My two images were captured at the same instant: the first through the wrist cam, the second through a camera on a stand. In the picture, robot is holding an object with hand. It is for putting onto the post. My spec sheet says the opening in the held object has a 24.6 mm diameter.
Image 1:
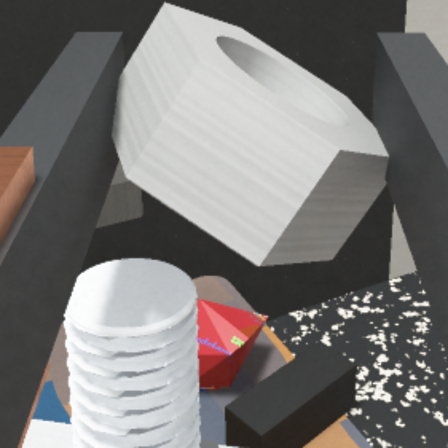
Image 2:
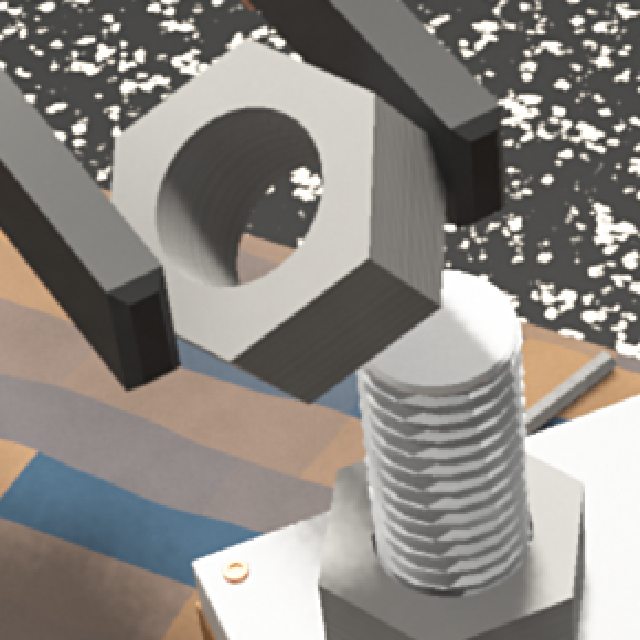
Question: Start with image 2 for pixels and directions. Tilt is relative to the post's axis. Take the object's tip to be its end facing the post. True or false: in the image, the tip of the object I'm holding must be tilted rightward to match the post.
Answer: False

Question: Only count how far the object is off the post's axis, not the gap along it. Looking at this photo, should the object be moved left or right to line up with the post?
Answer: It should be moved right.

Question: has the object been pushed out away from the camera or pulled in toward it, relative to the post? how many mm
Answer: pulled in toward the camera, 4 mm

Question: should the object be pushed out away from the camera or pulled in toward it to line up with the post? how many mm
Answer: pushed out away from the camera, 4 mm

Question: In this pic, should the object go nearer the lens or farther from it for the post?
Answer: Farther

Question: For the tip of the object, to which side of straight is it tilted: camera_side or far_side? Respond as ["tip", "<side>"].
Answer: ["tip", "far_side"]

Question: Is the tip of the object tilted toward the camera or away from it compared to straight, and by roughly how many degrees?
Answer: Away from the camera, 20°

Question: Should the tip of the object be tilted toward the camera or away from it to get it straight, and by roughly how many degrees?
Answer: Toward the camera, 20°
